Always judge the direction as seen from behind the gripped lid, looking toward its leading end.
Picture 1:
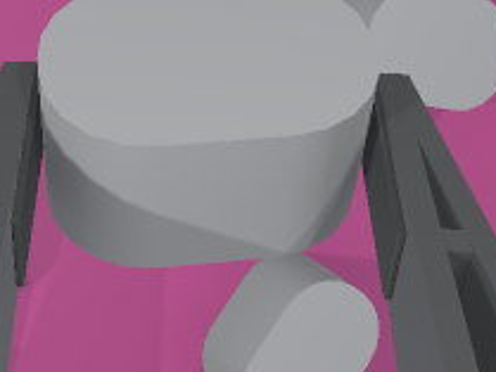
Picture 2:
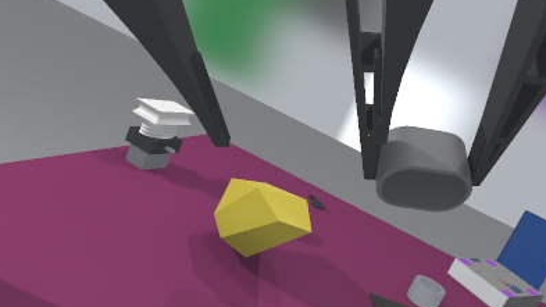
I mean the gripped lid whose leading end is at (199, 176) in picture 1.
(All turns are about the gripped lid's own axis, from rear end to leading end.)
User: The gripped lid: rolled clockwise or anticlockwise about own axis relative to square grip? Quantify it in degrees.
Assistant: anticlockwise, 8°
